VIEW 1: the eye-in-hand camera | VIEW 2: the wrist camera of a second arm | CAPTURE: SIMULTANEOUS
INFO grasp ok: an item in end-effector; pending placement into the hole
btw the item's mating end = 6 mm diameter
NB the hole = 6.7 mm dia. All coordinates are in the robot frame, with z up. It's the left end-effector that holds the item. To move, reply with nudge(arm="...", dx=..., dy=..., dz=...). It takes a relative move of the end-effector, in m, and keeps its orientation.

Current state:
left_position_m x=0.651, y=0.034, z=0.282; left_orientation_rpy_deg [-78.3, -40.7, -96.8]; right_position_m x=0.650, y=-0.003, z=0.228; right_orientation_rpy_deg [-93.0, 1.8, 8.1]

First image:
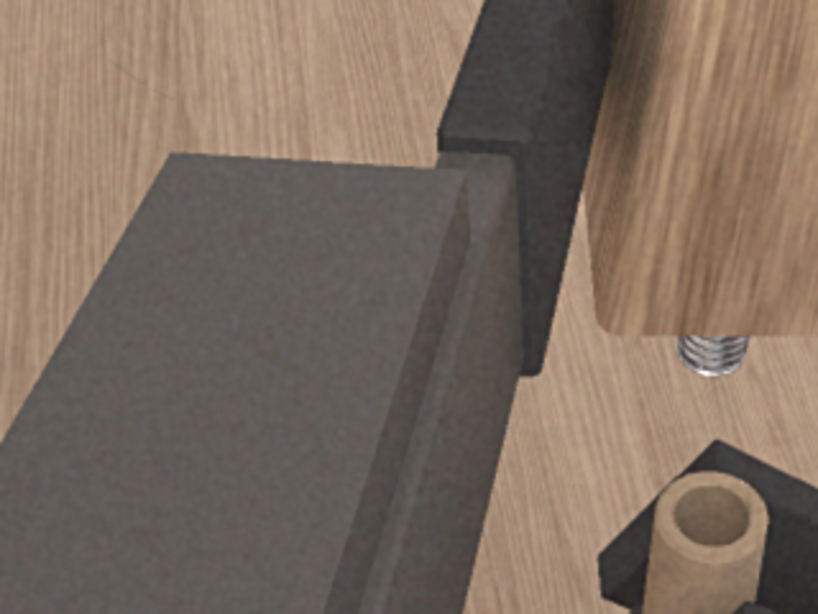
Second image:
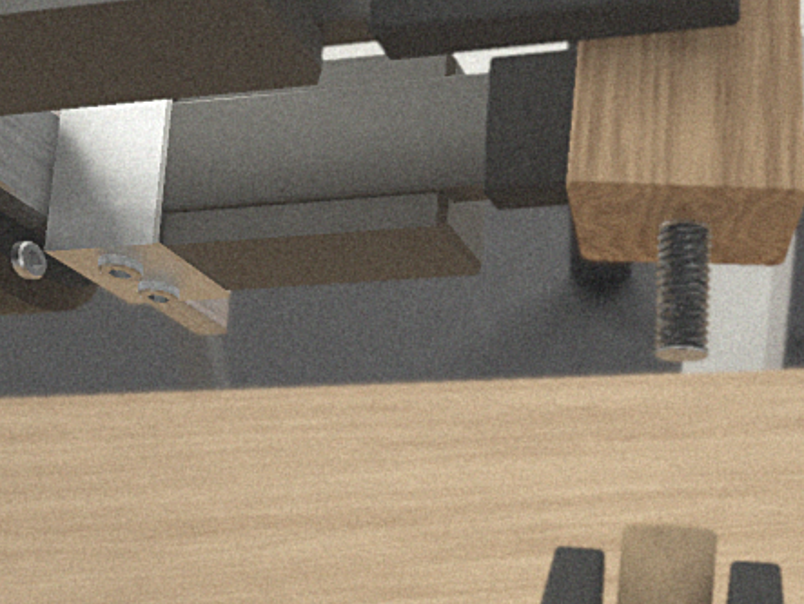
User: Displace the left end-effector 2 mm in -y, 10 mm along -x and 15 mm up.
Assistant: nudge(arm="left", dx=-0.010, dy=-0.002, dz=0.015)
